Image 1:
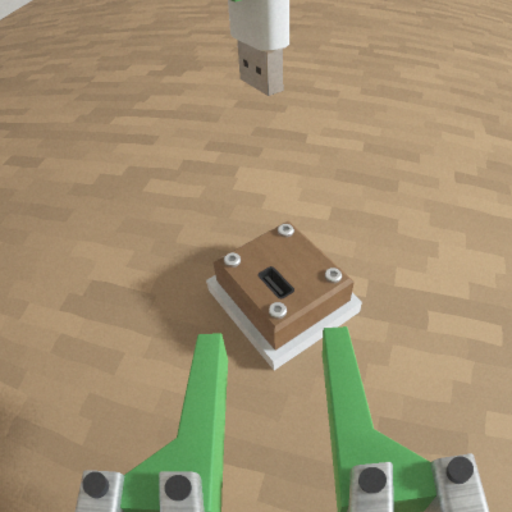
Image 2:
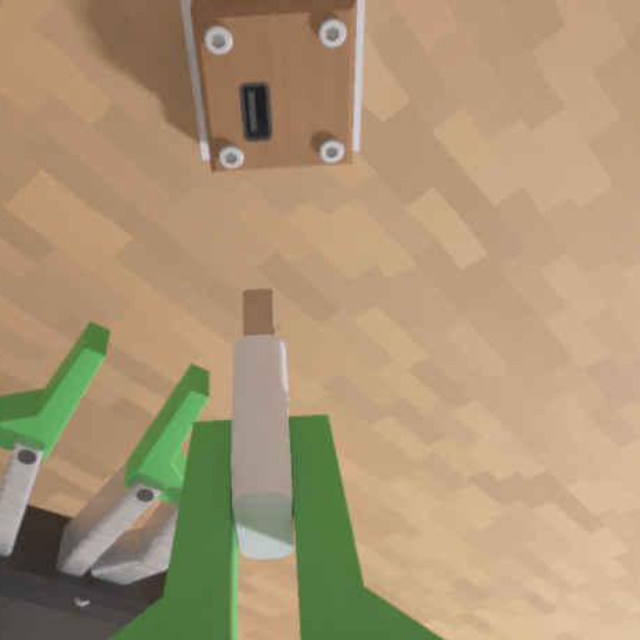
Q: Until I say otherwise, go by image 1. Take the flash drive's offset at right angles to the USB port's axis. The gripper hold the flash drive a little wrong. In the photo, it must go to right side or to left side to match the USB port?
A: Right side
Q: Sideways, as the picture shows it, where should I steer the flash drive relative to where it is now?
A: Further right
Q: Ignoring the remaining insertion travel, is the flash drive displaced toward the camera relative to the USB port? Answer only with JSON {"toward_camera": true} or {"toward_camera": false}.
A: {"toward_camera": false}
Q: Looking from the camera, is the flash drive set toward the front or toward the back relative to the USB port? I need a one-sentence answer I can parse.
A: It is set toward the back.
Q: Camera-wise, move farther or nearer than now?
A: Nearer
